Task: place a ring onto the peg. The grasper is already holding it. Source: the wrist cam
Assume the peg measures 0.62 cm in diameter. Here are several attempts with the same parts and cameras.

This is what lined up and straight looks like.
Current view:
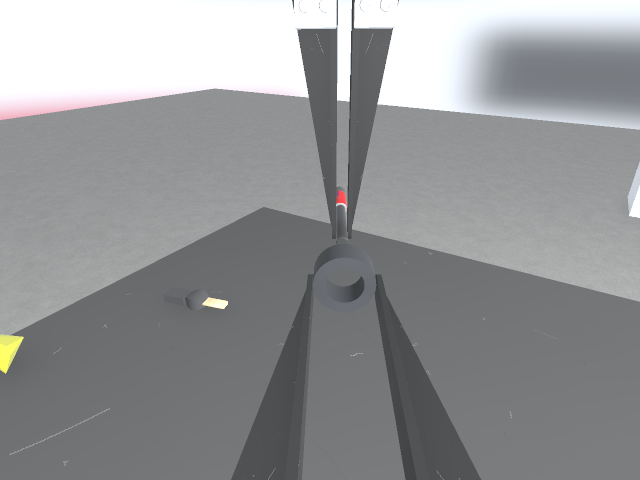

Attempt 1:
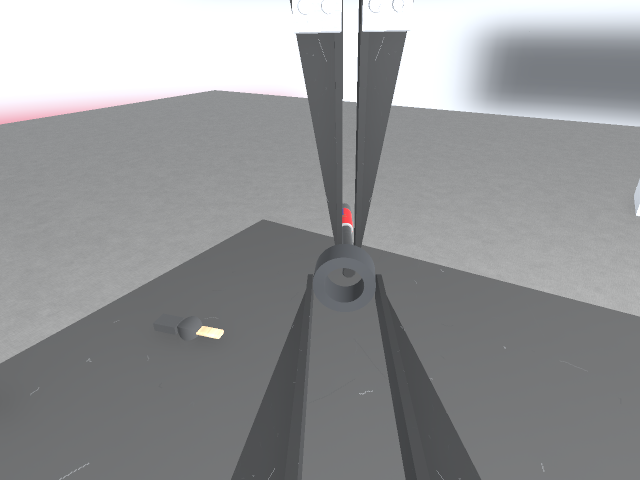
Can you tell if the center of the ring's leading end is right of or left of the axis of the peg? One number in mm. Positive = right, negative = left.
-1.8

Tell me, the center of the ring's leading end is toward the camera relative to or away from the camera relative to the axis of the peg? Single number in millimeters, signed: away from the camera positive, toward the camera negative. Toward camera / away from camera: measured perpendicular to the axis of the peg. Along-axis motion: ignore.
-1.8

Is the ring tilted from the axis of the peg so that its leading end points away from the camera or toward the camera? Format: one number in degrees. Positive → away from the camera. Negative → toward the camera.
0
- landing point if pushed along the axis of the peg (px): (344, 269)
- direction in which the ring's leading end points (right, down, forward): [0.08, -0.42, 0.90]
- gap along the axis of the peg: 1.0 mm

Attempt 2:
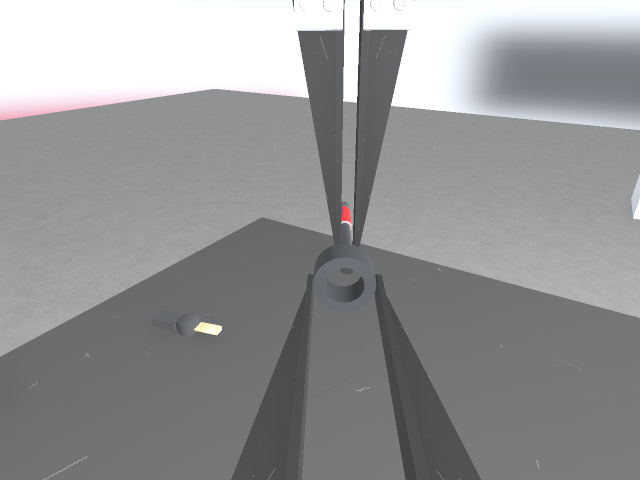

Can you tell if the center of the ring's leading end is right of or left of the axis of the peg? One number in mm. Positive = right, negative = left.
-1.9

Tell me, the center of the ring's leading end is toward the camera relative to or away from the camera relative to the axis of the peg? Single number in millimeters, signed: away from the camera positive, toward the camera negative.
-1.1

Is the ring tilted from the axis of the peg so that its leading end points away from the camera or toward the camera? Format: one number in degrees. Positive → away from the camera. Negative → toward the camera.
0
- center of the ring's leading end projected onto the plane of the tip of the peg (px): (343, 267)
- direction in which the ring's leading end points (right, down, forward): [0.02, -0.43, 0.90]
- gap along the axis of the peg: 2.7 mm

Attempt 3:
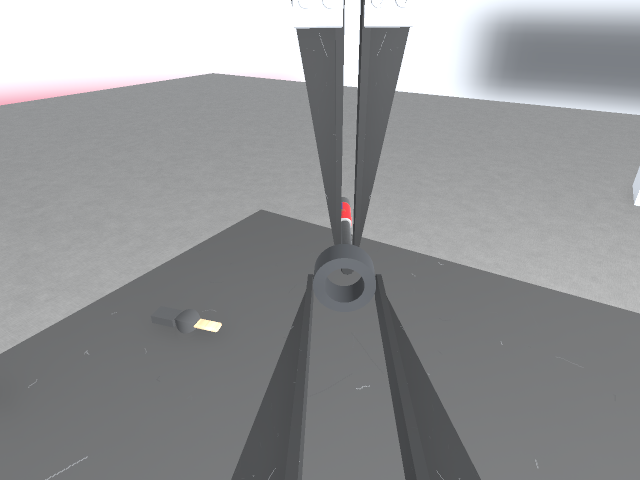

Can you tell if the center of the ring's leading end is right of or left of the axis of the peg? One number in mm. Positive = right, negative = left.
-1.6

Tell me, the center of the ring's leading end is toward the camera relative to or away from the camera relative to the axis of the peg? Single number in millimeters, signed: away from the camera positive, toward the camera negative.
-0.3

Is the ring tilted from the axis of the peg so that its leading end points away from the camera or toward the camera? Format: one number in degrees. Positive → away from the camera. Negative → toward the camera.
+1
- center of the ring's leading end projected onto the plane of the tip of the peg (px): (344, 269)
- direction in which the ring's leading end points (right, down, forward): [0.04, -0.44, 0.90]
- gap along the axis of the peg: 0.8 mm
